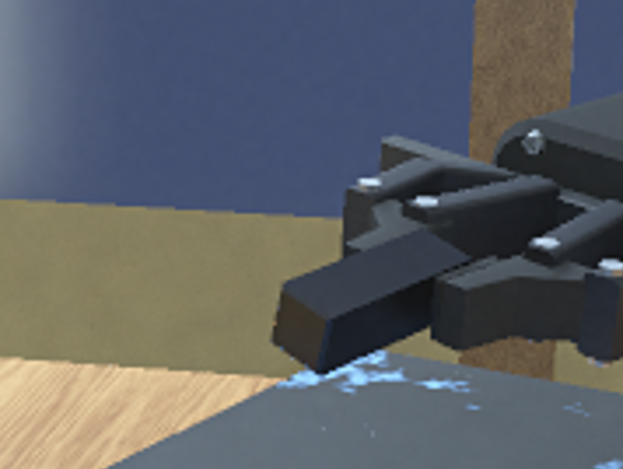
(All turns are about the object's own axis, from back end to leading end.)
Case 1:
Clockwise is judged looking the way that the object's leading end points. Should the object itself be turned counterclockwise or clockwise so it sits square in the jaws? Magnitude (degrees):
clockwise, 12°

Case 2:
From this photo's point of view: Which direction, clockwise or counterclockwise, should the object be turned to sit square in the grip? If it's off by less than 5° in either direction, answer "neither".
counterclockwise
